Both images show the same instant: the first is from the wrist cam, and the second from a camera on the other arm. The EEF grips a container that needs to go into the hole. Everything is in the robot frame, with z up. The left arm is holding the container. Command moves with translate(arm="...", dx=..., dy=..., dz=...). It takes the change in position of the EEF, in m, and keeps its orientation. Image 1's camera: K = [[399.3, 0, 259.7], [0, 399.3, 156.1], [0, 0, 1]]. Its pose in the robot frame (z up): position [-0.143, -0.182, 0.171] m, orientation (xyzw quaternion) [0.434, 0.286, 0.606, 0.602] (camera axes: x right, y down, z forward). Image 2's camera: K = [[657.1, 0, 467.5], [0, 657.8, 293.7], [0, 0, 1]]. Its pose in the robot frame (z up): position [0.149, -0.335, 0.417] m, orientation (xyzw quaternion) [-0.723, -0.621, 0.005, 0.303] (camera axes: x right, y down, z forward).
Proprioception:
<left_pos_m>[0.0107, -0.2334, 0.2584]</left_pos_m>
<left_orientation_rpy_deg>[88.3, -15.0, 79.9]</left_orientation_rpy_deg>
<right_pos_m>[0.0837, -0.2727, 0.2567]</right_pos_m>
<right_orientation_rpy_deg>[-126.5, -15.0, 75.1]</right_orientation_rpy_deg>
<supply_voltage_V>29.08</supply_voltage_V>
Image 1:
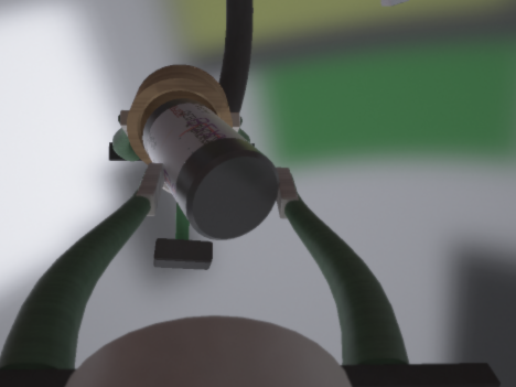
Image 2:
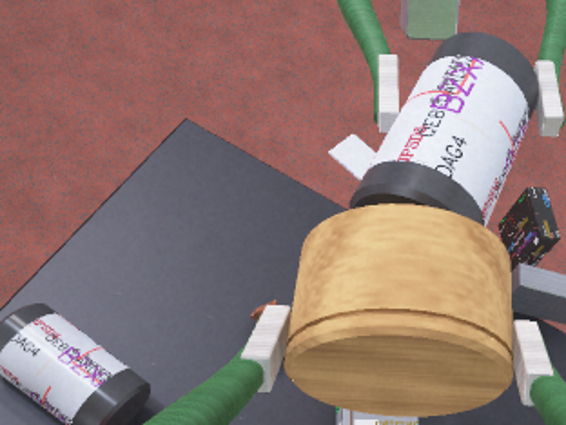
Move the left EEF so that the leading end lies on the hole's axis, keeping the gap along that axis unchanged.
translate(arm="left", dx=-0.0001, dy=-0.0005, dz=0.0025)

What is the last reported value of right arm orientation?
[-126.5, -15.0, 75.1]
